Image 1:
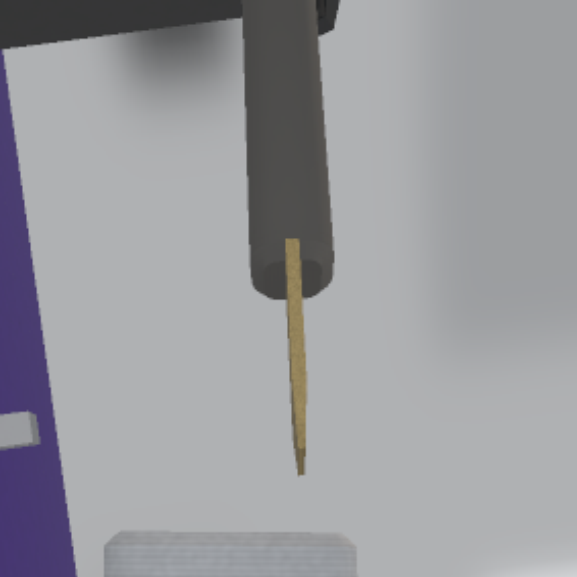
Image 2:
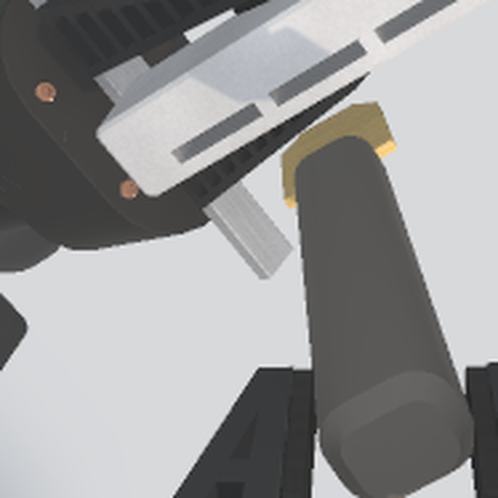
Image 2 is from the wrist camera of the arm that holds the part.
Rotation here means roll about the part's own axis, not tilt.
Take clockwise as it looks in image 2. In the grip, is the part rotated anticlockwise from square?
yes
